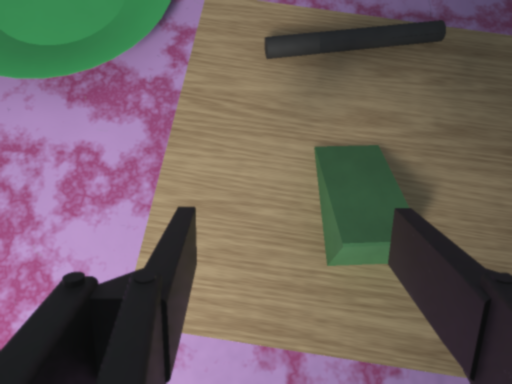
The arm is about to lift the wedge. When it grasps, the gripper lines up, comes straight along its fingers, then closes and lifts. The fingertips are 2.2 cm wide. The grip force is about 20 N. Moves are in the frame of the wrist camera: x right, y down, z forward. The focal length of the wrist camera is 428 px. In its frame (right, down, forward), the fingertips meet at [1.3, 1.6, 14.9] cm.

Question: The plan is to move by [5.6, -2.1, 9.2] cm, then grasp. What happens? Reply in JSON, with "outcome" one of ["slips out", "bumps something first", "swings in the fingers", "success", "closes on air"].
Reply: {"outcome": "closes on air"}

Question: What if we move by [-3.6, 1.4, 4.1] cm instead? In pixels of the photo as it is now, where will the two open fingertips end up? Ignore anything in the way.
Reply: [127, 259] and [280, 259]

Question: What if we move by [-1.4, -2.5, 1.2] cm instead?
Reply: [164, 166] and [344, 168]

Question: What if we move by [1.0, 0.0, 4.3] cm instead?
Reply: [231, 227] and [382, 227]

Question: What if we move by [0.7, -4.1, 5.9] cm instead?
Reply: [228, 139] and [367, 140]
